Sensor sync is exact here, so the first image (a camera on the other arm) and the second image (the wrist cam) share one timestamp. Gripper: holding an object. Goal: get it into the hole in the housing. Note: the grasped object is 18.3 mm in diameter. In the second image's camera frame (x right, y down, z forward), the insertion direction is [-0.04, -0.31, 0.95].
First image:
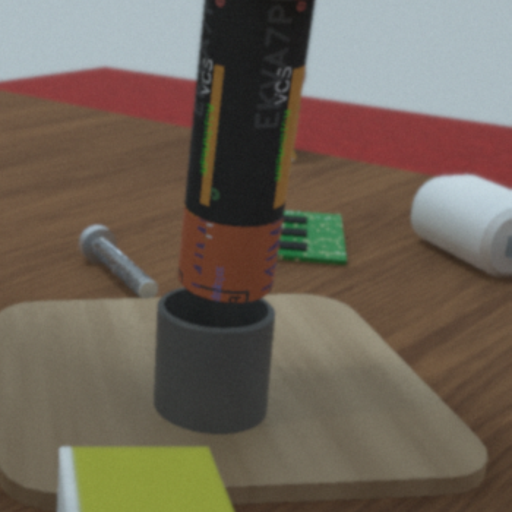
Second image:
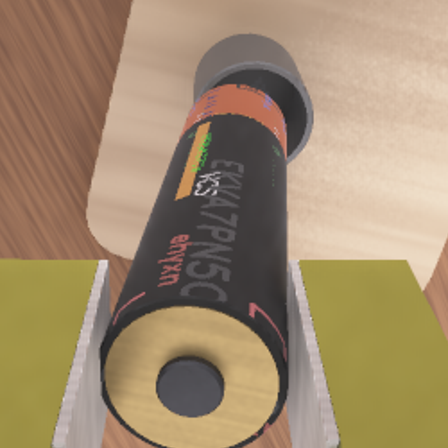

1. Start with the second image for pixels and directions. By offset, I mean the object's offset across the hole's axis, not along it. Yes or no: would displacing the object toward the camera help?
No
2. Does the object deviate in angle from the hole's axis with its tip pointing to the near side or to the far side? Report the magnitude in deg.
far side, 1°
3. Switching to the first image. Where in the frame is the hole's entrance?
(215, 306)
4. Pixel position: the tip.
(224, 280)
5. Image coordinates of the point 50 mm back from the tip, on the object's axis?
(256, 21)
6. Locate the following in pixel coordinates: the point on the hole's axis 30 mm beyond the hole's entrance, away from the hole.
(225, 160)
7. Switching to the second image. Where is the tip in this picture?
(235, 131)
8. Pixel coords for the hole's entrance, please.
(253, 120)
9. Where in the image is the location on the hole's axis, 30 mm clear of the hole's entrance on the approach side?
(266, 190)
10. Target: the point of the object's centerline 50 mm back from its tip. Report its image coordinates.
(207, 290)
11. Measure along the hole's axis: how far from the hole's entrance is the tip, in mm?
6.9 mm
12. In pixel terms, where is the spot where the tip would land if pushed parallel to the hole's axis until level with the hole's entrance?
(234, 118)
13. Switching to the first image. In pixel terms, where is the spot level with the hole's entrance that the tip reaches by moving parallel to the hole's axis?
(222, 313)
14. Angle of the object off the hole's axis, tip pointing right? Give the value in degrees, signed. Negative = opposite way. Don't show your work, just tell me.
-3
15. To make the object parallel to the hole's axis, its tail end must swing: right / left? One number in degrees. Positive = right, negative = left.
-3
